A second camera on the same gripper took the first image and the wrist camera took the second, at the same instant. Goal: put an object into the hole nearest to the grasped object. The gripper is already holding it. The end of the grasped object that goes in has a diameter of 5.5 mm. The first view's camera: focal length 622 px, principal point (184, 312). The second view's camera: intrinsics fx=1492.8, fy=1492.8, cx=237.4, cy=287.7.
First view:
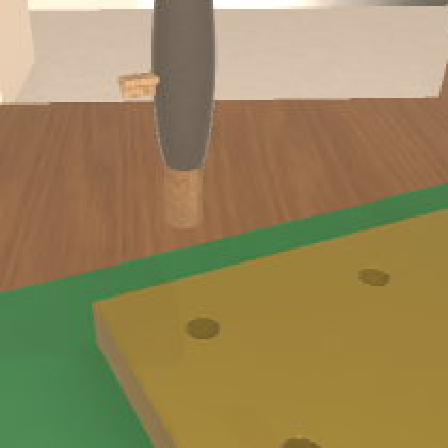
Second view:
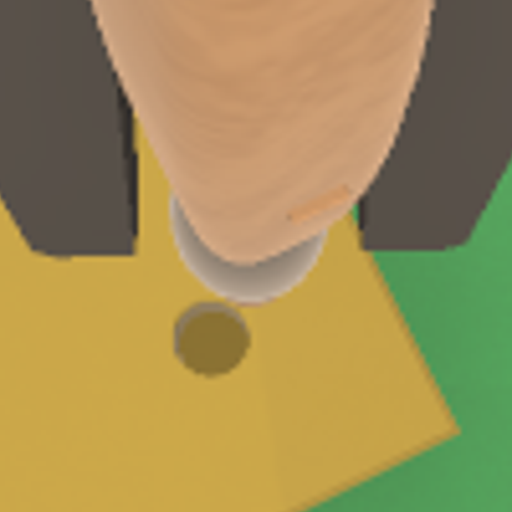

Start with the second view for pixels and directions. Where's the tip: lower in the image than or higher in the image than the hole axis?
Higher
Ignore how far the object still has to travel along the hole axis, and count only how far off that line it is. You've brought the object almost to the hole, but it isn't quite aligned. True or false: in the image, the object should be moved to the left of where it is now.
True
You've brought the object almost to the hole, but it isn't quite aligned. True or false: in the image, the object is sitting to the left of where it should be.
False
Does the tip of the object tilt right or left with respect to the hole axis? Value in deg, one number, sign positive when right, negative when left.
0
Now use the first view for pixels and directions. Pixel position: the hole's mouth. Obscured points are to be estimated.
(202, 327)
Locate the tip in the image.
(183, 219)
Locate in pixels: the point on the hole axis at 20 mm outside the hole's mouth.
(205, 227)
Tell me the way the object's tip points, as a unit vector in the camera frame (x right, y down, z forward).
[0.00, 0.79, 0.61]
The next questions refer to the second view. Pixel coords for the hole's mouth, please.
(210, 338)
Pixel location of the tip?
(250, 267)
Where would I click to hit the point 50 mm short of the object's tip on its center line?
(248, 88)
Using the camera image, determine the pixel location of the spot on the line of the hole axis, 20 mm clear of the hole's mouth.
(202, 317)
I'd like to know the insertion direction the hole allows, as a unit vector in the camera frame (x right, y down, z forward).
[0.01, 0.11, 0.99]
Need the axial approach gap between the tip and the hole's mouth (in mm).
23.1 mm
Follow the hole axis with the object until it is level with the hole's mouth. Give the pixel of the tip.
(250, 300)
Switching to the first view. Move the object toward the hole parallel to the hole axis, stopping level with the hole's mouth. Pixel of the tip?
(183, 338)
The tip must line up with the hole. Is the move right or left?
Right
